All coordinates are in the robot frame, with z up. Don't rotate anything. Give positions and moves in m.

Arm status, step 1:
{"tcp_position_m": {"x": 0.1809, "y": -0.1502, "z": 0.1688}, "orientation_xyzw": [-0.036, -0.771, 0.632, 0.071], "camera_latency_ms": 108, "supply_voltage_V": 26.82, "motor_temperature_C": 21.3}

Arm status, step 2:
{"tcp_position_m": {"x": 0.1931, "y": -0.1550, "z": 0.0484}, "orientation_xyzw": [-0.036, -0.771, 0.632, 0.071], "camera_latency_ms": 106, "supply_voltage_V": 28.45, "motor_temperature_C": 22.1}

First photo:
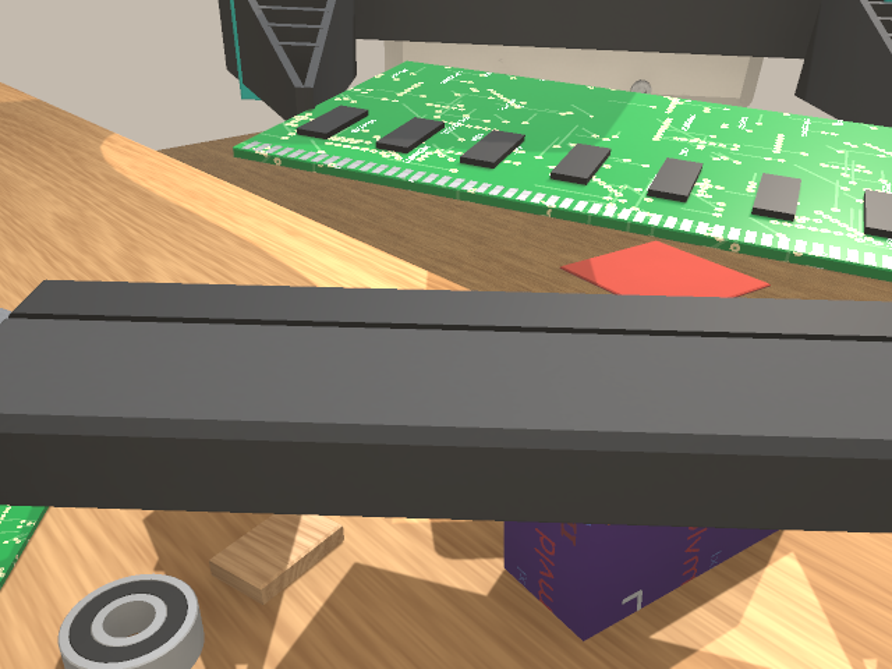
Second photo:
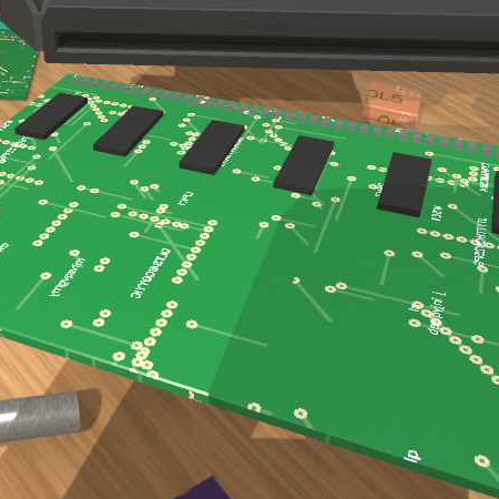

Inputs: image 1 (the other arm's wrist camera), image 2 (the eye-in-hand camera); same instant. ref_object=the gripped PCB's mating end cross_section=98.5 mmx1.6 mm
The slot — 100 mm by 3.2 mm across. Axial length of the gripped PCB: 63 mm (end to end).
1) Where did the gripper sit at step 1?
{"x": 0.1809, "y": -0.1502, "z": 0.1688}

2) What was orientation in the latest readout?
[-0.036, -0.771, 0.632, 0.071]

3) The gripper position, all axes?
{"x": 0.1931, "y": -0.1550, "z": 0.0484}
